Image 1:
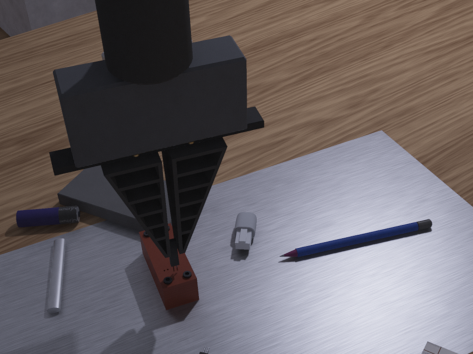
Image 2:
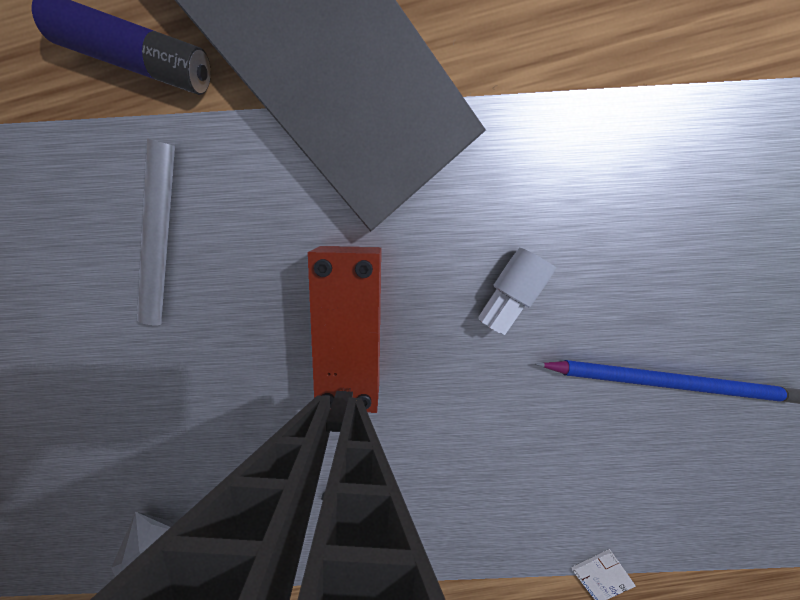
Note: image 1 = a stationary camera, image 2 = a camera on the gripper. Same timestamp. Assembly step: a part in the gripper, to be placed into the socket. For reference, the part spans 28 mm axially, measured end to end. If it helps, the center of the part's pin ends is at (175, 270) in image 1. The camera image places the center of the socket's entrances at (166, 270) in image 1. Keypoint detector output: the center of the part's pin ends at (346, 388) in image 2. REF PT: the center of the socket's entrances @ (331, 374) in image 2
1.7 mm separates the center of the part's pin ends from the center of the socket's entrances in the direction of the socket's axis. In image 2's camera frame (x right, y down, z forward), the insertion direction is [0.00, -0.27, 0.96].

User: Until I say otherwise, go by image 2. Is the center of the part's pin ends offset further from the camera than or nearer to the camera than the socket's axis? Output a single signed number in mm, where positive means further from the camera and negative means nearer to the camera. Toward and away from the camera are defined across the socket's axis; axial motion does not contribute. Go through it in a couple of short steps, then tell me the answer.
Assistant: Image 2: leading end at (346, 388), socket at (331, 374)
Image 1: leading end at (175, 270), socket at (166, 270)
Let g be the gap along the axis, d the offset away from image 2's camera, and s the offset to the right in image 2
s ≈ 7.2 mm
In image 2 it looks 3.3 mm out along the axis: 0.49 g + 0.87 d - 0.05 s = 3.3
In image 1 it looks -1.6 mm out along the axis: 0.71 g - 0.7 d - 0.07 s = -1.6
Solving: g = 1.7 mm, d = 3.3 mm
=> 3.3
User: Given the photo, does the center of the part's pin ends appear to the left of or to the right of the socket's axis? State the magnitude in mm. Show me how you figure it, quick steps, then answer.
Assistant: Leading end at (346, 388), socket at (331, 374)
Gap along the axis ≈ 1.7 mm
Pushed straight in, it lands at (347, 386)
Its miss has a component of 18.1 px to the right
Scale that way ≈ 2.53 px/mm
Offset = 18.1 / 2.53 = 7.2 mm
=> Right, 7.2 mm
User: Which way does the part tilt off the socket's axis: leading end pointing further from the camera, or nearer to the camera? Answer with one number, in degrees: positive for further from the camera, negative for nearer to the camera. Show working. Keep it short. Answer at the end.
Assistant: Leading end at (346, 388)
20 mm back along its center line: (339, 414)
If it were straight, that would be at (338, 419)
The difference has a component of 4.8 px nearer to the camera
At about 2.59 px/mm, that's 4.8 / 2.59 = 1.9 mm
Its tail end leans asin(1.9 / 20) = 5° that way, so its leading end points further from the camera
=> 5
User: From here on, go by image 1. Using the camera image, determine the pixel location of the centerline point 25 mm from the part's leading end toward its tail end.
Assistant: (171, 243)
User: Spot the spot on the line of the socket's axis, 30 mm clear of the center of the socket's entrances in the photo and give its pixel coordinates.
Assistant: (161, 239)
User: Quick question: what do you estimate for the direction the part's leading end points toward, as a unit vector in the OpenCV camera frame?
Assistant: [0.06, 0.84, 0.54]
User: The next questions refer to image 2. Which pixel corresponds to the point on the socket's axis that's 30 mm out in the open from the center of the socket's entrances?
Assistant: (315, 420)
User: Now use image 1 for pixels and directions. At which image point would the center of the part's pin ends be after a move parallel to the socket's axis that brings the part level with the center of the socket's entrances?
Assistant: (175, 272)
